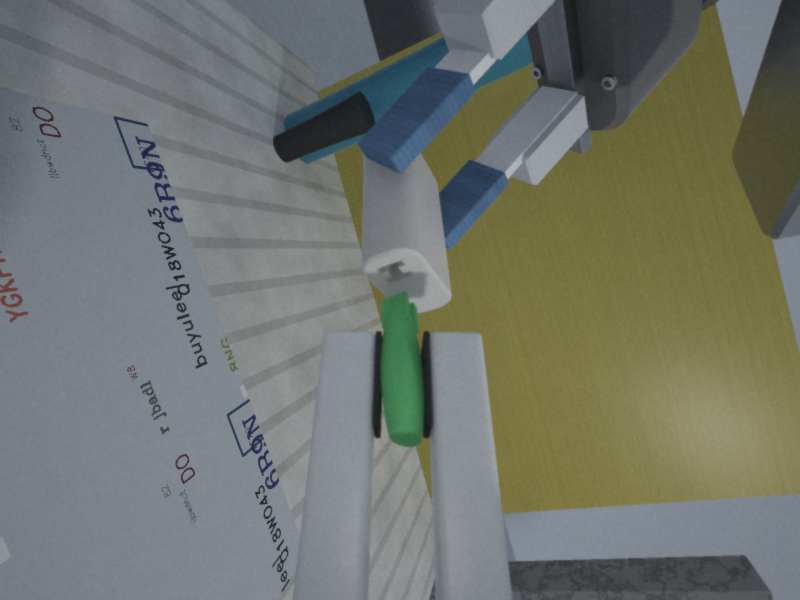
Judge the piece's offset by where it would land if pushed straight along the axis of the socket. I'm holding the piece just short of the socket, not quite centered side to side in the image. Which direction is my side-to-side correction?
Leftward.

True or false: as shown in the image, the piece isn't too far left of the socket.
True

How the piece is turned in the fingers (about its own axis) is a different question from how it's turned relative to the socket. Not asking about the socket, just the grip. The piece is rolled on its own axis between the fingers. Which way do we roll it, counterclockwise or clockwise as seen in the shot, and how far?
Clockwise, 27°

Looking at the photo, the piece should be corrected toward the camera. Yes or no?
Yes

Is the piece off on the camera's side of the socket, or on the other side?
the other side

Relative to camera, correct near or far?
Near

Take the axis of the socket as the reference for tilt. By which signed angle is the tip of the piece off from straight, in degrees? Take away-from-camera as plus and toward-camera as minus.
+11°

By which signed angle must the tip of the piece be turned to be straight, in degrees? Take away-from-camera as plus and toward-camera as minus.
-11°

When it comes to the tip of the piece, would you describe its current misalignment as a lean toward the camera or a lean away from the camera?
Away
